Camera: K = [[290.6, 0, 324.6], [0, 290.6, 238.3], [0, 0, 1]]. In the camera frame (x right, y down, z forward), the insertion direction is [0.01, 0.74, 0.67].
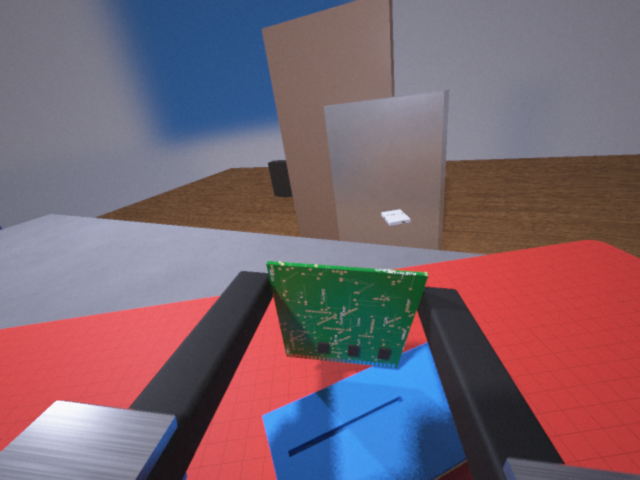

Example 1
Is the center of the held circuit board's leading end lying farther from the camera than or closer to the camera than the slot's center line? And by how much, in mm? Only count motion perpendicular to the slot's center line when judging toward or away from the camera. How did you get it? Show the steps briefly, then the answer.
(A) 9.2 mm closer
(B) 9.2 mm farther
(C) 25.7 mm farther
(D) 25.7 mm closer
Leading end at [340, 360], slot at [348, 424]
Gap along the axis ≈ 5.6 mm
Pushed straight in, it lands at [340, 366]
Its miss has a component of 56.8 px farther from the camera
Scale that way ≈ 2.21 px/mm
Offset = 56.8 / 2.21 = 25.7 mm
So: C
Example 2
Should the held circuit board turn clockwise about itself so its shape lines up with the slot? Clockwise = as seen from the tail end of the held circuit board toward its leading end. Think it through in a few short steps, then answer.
Across its leading end, its midline runs from [288, 355] to [395, 366]
Matched to the slot, that would run from [289, 382] to [387, 341]
So it's rolled about 29° clockwise
So: no
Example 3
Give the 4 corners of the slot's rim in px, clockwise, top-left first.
[287, 451], [400, 395], [403, 400], [289, 457]
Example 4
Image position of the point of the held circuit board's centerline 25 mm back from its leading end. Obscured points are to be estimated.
[342, 334]
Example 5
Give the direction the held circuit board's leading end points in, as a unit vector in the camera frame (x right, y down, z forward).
[0.01, 0.74, 0.67]
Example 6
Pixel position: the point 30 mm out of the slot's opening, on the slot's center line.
[351, 399]
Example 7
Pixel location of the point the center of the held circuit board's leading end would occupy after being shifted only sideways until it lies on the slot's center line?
[349, 420]
